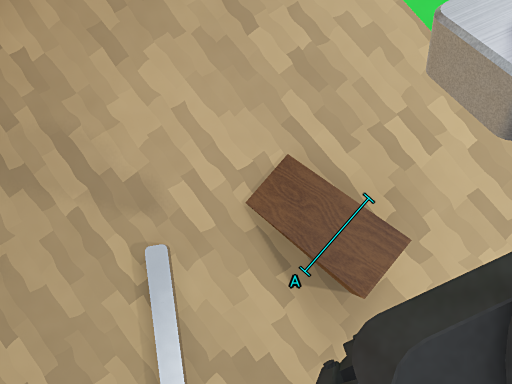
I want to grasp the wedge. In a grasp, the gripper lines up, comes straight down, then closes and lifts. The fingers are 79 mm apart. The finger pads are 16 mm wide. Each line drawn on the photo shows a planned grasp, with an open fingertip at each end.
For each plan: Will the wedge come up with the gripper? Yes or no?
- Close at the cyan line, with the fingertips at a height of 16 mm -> Yes
